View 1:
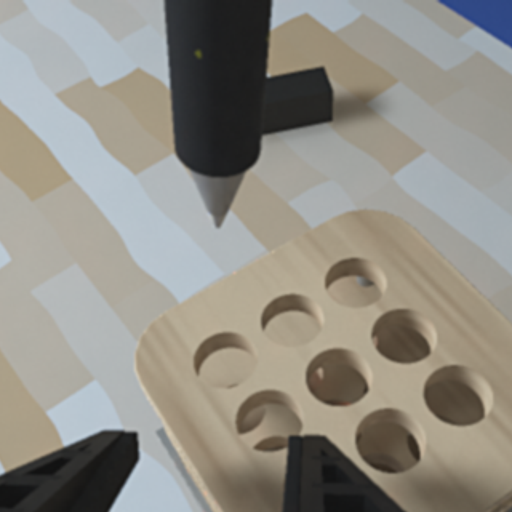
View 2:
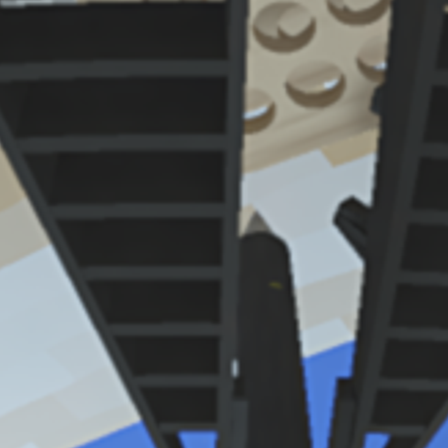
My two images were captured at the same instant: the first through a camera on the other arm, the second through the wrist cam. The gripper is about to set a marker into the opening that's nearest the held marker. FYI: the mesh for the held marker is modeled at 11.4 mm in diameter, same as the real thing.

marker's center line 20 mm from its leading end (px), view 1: (218, 113)
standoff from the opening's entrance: 40.4 mm
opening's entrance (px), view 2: (246, 111)
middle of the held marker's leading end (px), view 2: (256, 213)
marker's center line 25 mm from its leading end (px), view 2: (262, 288)
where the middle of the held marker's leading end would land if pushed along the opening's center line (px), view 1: (244, 356)
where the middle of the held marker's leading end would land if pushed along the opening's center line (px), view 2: (246, 96)
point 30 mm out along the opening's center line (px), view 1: (202, 271)
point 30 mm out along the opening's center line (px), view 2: (253, 194)
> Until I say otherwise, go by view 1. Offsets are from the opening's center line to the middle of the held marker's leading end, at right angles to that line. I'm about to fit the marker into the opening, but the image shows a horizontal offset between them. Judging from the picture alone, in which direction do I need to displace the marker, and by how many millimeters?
Left, 4.0 mm.
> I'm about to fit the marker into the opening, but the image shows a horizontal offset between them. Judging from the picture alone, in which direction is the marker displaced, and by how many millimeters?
Right, 4.0 mm.
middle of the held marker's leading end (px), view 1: (217, 225)
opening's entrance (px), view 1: (225, 359)
